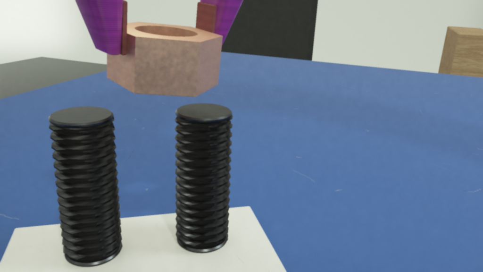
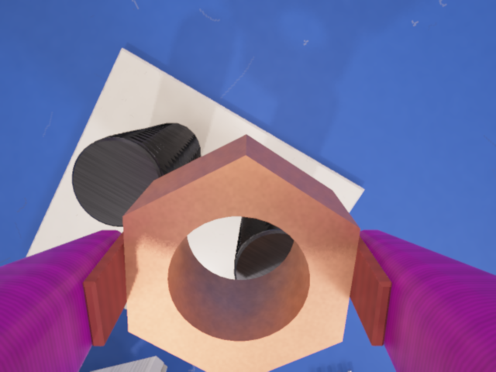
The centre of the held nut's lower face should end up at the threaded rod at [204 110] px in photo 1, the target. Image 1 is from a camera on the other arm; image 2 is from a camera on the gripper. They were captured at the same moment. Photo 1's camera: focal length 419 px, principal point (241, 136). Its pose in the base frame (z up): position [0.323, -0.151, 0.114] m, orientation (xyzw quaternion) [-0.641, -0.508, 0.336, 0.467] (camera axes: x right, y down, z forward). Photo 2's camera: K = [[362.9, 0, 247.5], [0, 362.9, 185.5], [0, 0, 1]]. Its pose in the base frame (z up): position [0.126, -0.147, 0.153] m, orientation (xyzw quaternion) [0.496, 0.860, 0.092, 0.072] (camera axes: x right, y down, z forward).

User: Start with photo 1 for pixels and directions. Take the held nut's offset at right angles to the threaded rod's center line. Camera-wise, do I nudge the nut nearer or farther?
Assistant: nearer
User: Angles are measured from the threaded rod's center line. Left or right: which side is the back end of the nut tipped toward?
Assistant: Right
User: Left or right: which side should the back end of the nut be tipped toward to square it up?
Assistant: Left
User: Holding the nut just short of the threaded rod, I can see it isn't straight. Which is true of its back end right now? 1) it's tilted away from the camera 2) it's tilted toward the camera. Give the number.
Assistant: 2
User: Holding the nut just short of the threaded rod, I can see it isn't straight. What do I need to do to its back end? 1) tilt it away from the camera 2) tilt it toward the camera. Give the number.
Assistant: 1
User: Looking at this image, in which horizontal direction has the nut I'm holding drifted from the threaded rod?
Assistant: To the left.
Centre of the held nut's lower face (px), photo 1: (163, 81)
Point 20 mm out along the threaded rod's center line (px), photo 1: (204, 61)
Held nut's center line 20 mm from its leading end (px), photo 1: (166, 31)
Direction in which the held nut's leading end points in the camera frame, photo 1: [-0.12, 0.92, 0.36]
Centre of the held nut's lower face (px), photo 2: (241, 232)
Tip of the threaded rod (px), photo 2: (277, 272)
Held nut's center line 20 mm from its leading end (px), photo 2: (238, 281)
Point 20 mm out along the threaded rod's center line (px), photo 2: (282, 317)
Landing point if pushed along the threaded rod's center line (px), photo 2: (243, 218)
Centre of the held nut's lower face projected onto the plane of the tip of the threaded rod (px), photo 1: (164, 105)
